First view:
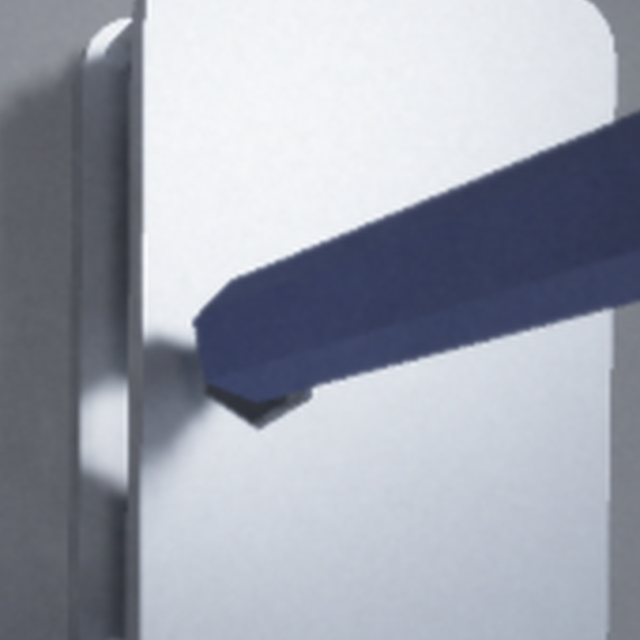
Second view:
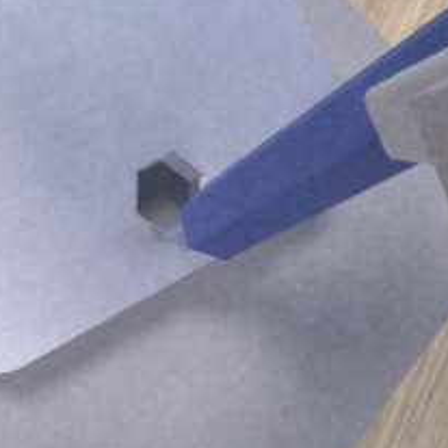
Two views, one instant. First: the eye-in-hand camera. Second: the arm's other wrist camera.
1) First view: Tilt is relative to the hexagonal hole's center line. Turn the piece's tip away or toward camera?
away
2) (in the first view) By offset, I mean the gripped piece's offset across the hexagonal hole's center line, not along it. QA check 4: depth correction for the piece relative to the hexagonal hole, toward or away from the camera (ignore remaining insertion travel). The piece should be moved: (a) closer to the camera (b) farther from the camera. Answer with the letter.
b
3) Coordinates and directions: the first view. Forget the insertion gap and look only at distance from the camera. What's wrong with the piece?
Too close to the camera.
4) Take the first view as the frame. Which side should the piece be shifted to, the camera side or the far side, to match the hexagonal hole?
The far side, 7 mm.
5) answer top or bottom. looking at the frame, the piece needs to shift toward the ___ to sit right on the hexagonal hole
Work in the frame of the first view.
bottom
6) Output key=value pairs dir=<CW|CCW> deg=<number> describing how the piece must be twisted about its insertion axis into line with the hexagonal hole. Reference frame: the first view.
dir=CW deg=14
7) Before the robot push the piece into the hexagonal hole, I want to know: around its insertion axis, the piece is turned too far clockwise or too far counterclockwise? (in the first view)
Too far counterclockwise
